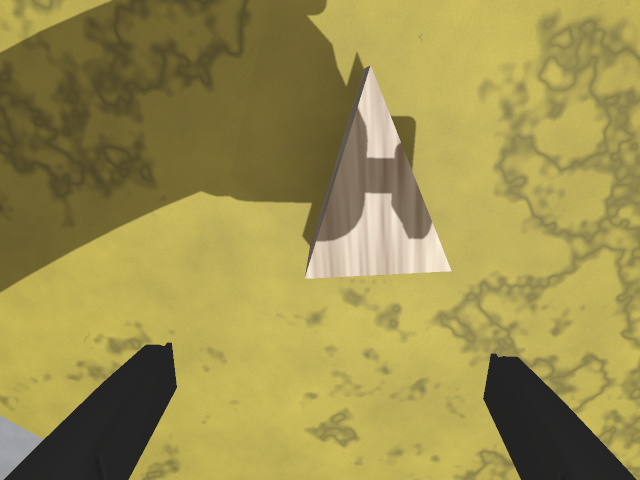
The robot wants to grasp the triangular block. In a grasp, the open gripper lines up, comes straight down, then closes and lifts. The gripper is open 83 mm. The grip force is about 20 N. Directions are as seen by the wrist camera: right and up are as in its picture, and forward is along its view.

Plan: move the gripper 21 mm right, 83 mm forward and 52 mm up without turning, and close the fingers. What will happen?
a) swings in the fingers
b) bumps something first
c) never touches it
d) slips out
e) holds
e

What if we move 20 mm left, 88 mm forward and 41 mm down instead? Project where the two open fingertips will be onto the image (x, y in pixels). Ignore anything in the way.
[195, 399] and [372, 406]

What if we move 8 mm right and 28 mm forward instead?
[226, 341] and [478, 349]
